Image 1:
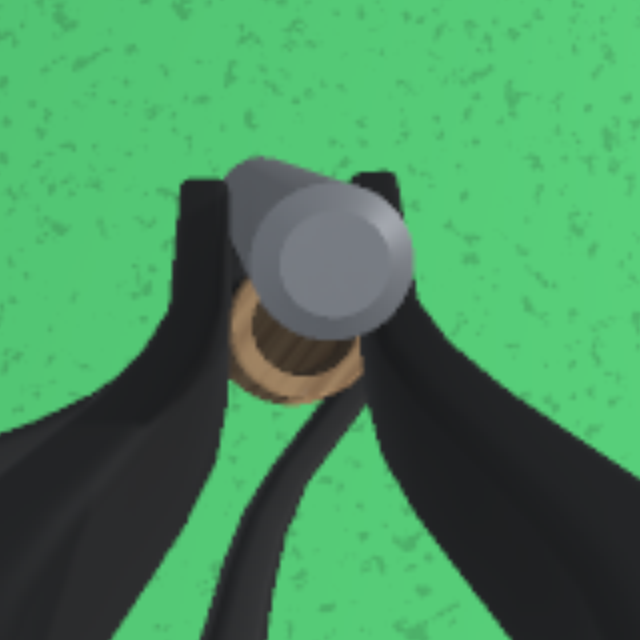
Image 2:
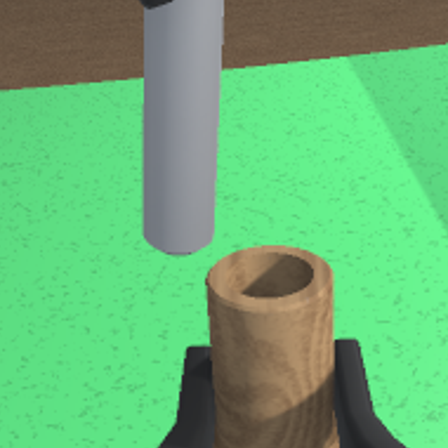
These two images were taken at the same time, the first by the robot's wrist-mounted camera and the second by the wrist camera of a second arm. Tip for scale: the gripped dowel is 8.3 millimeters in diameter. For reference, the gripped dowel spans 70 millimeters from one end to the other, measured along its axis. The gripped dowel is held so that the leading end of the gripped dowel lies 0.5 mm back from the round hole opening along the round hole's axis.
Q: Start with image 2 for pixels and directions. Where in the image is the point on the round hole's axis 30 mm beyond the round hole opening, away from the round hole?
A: (257, 14)

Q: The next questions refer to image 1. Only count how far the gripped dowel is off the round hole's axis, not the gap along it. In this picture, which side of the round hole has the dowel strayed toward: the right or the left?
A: It has strayed toward the left.

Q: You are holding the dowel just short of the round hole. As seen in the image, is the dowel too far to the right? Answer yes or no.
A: No

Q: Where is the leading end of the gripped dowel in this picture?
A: (261, 199)

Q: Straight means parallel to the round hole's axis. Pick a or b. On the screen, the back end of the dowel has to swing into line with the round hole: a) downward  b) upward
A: b

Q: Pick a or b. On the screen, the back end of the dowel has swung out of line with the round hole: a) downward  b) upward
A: a

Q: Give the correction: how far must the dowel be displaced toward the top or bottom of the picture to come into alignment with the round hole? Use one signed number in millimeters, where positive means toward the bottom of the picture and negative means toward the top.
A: +12.2 mm

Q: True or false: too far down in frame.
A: False

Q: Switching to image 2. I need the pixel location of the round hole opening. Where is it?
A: (269, 274)

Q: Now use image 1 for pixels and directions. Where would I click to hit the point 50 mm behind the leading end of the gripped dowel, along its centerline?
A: (303, 236)

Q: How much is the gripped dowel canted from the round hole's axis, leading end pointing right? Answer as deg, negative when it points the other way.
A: -1.0

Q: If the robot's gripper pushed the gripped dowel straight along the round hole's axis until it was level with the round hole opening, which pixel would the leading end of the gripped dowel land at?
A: (261, 200)

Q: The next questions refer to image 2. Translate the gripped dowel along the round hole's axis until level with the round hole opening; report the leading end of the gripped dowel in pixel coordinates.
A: (178, 246)

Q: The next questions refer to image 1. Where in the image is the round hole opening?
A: (305, 325)

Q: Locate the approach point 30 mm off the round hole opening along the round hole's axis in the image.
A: (330, 320)

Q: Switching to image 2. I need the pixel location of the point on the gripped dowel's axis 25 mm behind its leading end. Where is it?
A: (182, 49)

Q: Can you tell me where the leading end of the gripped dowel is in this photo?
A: (178, 242)
